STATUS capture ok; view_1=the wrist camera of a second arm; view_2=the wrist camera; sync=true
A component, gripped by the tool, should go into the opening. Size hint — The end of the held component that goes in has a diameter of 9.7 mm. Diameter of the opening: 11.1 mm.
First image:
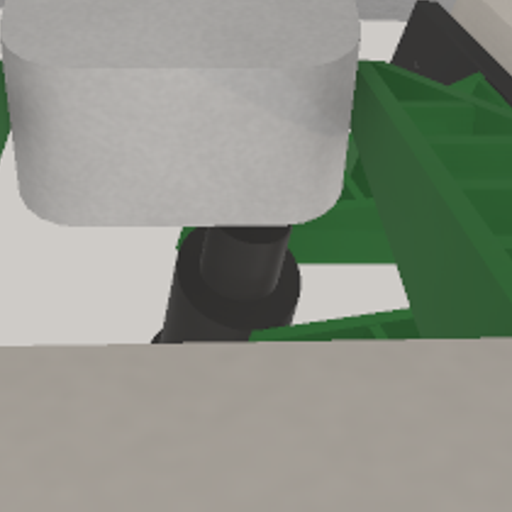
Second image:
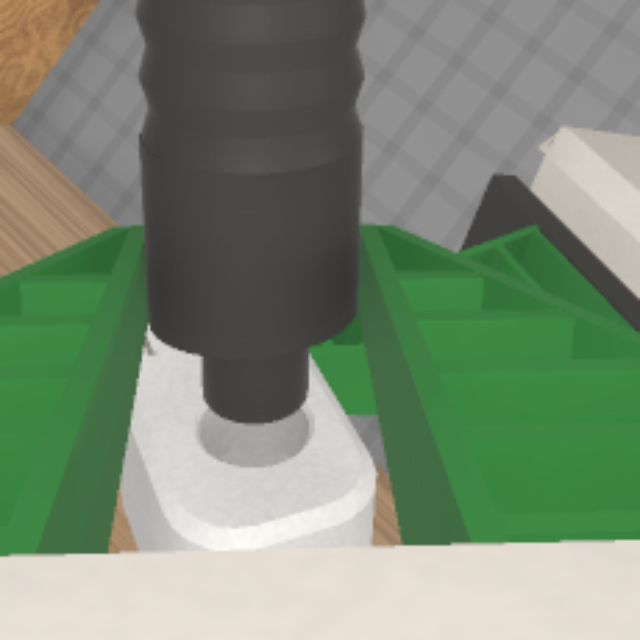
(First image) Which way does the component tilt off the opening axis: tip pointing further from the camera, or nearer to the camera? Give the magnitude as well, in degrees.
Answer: 3° further

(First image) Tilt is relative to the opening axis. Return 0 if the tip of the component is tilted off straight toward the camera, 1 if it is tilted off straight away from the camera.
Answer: 1

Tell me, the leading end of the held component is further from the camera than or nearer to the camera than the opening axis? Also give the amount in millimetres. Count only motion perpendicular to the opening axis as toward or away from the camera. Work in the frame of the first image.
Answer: 1.8 mm further

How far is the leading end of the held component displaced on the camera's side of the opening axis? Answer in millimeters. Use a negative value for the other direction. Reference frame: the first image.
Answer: -1.8

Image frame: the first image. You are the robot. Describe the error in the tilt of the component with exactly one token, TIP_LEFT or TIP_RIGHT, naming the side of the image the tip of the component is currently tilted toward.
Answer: TIP_RIGHT
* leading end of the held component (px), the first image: (252, 216)
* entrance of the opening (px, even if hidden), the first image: (213, 172)
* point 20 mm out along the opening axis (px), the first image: (210, 294)
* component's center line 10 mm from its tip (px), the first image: (237, 277)
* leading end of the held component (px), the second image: (255, 395)
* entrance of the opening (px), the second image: (254, 423)
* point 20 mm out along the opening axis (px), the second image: (252, 260)
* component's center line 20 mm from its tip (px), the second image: (253, 197)
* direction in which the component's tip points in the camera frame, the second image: [-0.02, 0.91, 0.42]
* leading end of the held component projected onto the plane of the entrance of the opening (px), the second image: (256, 459)
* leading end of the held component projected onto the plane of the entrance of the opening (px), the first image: (255, 163)
